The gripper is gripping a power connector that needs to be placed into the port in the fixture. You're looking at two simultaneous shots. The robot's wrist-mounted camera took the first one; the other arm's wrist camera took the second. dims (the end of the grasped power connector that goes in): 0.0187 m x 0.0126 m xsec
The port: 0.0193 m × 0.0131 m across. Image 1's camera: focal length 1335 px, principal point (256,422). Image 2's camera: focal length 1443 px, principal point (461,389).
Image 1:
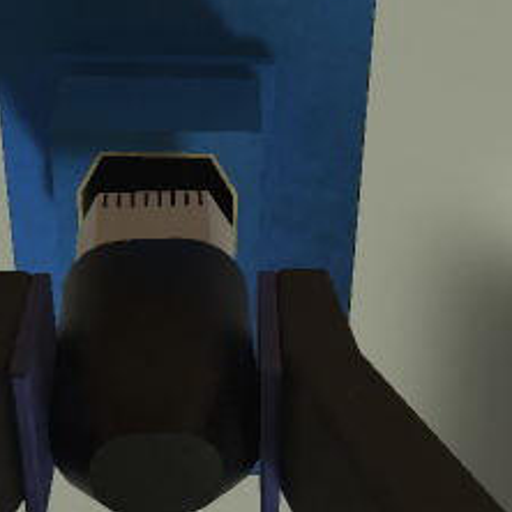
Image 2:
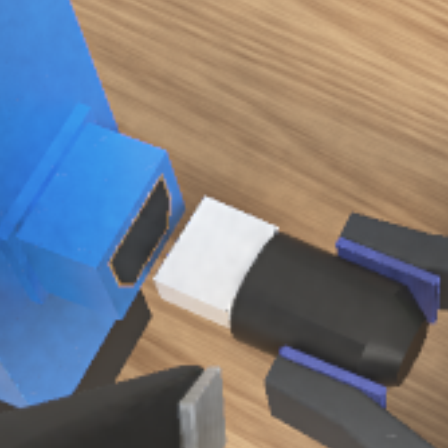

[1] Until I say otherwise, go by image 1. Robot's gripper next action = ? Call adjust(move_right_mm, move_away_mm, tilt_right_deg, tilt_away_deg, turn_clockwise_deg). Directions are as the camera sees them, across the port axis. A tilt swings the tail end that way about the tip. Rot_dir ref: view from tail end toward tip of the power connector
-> adjust(-0.1, 0.0, -3, 1, 2)
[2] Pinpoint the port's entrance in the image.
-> (157,203)
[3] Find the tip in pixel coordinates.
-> (155,236)
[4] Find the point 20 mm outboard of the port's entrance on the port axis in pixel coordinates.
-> (150,286)
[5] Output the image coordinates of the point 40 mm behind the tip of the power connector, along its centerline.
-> (156,435)
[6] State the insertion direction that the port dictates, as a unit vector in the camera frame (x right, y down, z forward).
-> [-0.02, -0.62, 0.79]
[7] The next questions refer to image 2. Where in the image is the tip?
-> (184,253)
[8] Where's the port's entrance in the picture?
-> (143,237)
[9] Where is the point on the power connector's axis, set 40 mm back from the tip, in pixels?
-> (381,339)
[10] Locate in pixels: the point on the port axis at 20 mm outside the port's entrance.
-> (241,274)
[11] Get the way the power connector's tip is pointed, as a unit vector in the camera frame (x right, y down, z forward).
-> [-0.90, -0.40, 0.16]
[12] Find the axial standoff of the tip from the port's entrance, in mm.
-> 8.5 mm
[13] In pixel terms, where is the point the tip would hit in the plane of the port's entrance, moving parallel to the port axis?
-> (143,237)
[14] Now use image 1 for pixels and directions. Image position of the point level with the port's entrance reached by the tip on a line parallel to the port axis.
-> (158,202)
